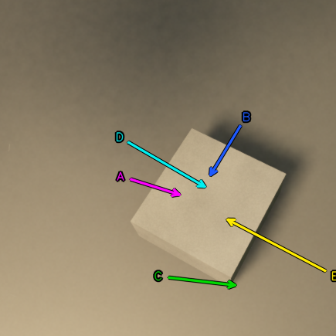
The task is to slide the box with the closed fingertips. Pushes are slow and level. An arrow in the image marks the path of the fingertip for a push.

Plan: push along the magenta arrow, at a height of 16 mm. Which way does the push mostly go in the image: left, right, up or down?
right

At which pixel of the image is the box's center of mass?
(210, 205)

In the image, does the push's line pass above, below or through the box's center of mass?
Through it

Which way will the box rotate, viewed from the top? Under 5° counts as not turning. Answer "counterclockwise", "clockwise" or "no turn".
no turn
